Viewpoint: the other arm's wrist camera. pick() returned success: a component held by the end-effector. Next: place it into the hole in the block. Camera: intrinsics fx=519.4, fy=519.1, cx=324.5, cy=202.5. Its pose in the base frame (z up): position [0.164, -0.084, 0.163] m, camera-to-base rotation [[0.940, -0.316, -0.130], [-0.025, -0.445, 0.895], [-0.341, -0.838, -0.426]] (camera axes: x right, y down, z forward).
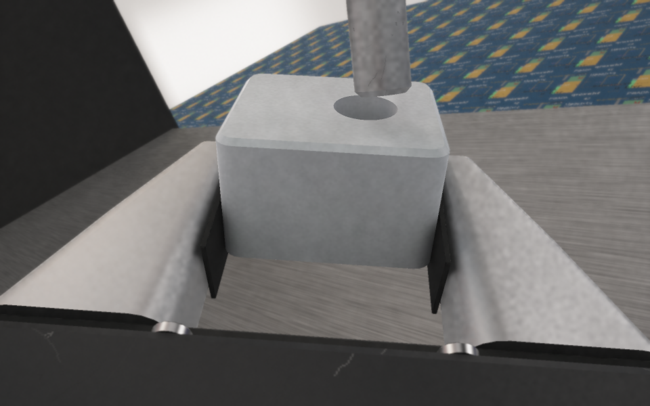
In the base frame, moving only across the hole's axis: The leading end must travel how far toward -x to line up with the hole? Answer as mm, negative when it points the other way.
1.2
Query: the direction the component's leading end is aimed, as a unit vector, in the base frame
[-0.23, -0.21, -0.95]
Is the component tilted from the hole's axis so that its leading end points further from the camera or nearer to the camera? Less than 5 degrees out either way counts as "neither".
nearer
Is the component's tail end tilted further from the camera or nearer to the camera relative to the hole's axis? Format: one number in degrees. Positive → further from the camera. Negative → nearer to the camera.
18
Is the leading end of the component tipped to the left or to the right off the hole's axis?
right
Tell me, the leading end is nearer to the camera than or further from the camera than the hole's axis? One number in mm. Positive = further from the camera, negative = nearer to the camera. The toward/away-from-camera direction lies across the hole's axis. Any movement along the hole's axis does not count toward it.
-8.1
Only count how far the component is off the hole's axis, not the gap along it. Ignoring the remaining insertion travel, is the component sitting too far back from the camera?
No.
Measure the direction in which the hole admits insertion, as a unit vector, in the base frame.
[-0.37, 0.11, -0.92]
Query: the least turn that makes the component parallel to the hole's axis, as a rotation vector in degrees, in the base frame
[18, 8, -6]
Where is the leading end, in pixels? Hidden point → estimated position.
[383, 94]
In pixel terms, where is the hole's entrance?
[365, 107]
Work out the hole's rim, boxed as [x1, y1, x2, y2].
[333, 95, 397, 120]
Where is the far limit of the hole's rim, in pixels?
[366, 95]
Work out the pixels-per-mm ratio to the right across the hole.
5.6
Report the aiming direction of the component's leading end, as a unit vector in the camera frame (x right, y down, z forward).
[0.11, 0.96, 0.25]
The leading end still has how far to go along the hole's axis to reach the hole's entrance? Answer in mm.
5.6 mm
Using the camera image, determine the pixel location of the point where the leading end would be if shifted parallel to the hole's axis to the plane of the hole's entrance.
[380, 127]
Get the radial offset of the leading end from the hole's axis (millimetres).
8.5
